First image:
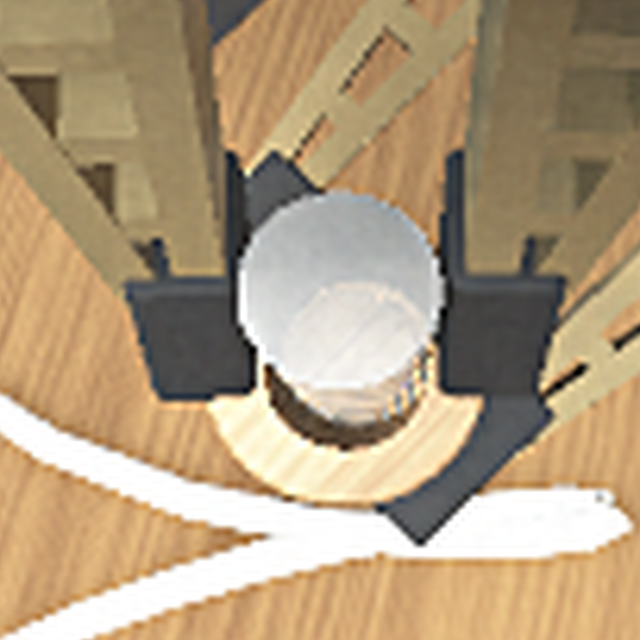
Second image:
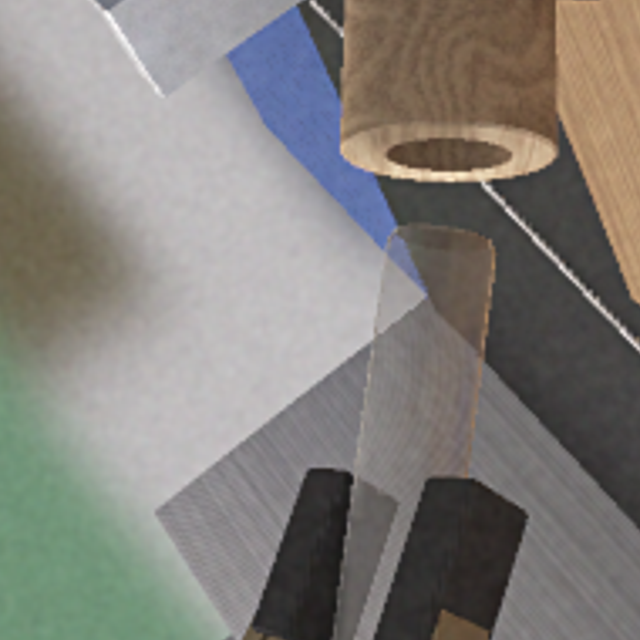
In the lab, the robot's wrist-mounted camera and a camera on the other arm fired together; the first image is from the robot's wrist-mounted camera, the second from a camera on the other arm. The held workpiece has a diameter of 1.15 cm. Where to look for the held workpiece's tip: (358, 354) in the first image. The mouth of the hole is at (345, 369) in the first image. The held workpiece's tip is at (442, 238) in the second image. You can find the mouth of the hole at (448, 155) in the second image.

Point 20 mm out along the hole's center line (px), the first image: (350, 382)
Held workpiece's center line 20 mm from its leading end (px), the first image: (351, 331)
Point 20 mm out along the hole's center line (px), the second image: (447, 340)
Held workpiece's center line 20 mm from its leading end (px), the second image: (417, 428)
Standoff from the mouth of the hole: 9.4 mm
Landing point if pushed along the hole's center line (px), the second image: (443, 151)
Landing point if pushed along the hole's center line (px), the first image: (355, 350)
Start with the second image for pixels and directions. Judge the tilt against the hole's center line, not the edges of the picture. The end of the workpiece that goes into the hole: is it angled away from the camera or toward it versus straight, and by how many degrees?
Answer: Away from the camera, 3°
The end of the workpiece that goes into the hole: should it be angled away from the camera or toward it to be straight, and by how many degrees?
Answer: Toward the camera, 3°
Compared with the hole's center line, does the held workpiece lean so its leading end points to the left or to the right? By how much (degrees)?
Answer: 7° right
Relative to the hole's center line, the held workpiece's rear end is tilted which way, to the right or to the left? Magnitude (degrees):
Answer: 7° left
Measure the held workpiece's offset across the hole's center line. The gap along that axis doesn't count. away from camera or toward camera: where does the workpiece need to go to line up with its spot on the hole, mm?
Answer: away from camera, 1.7 mm
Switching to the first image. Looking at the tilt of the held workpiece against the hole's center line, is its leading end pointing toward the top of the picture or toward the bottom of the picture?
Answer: Down
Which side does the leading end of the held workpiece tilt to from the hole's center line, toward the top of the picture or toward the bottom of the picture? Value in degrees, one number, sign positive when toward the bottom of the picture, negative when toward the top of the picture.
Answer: 7
